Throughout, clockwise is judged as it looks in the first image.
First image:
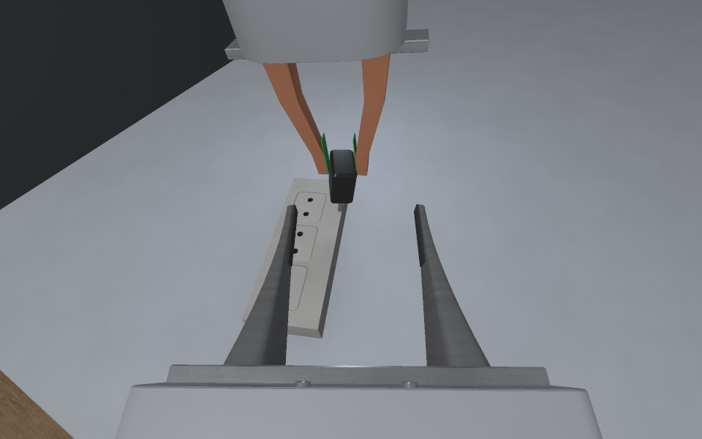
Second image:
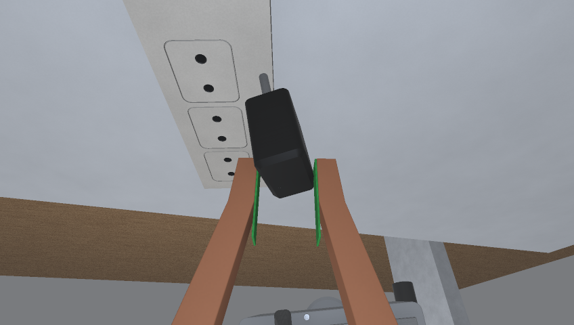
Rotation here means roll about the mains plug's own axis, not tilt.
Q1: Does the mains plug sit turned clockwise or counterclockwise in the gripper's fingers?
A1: counterclockwise

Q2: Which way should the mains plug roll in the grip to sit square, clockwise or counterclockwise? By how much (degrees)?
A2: 14° clockwise

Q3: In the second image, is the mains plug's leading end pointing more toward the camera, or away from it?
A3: away
